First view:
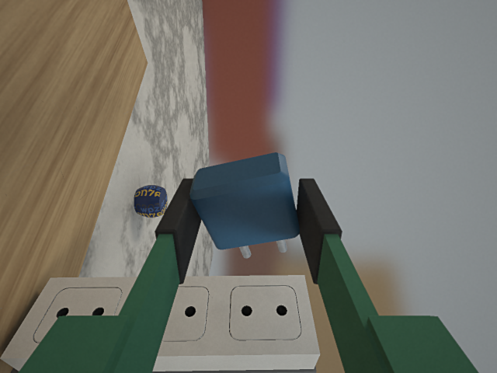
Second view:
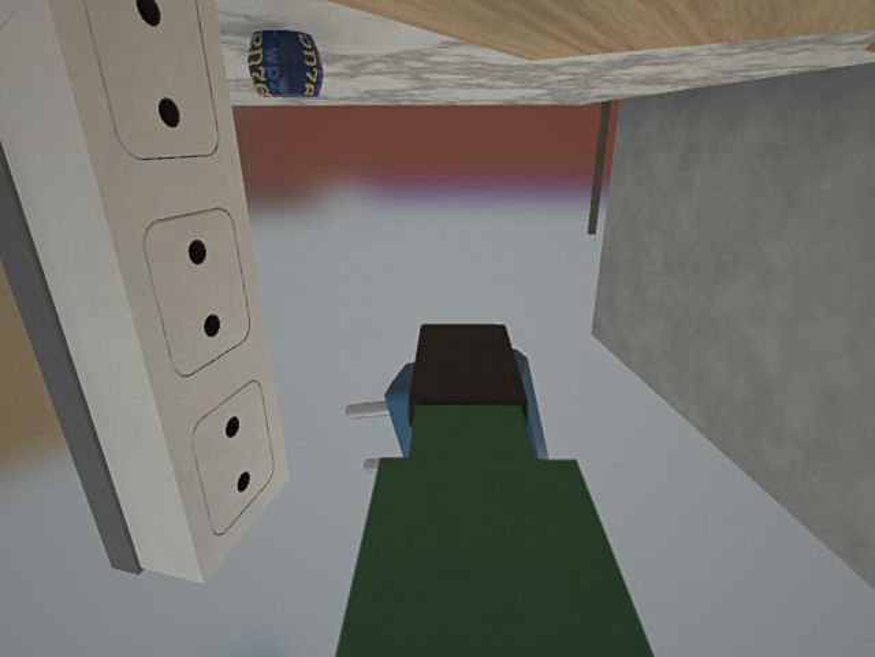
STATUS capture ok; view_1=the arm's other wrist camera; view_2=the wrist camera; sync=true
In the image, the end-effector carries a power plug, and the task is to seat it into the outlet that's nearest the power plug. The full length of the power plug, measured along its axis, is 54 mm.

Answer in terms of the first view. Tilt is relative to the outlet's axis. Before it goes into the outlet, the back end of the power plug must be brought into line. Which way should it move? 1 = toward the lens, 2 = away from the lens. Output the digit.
2

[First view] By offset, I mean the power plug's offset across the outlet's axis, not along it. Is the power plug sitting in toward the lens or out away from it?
out

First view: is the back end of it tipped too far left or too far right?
left

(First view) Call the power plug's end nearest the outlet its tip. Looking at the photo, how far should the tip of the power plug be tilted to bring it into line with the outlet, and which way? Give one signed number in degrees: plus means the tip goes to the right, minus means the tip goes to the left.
-14°

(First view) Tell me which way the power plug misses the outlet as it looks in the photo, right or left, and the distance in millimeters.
Left, 1.8 millimeters

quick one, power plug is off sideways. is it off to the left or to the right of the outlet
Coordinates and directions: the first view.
to the left

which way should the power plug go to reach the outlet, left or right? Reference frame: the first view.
right
